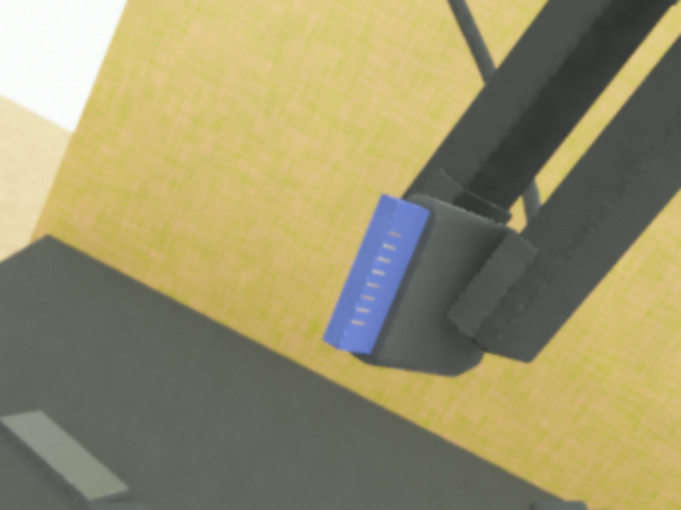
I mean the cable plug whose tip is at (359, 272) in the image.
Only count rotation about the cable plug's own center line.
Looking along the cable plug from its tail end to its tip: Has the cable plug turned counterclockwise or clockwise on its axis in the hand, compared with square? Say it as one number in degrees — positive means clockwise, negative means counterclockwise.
15
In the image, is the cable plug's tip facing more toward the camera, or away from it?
toward
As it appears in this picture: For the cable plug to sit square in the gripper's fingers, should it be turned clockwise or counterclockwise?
clockwise
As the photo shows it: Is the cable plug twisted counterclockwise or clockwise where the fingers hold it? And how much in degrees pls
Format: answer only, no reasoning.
counterclockwise, 15 degrees
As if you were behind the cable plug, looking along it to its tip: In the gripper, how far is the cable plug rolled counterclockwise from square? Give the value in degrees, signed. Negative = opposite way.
-15
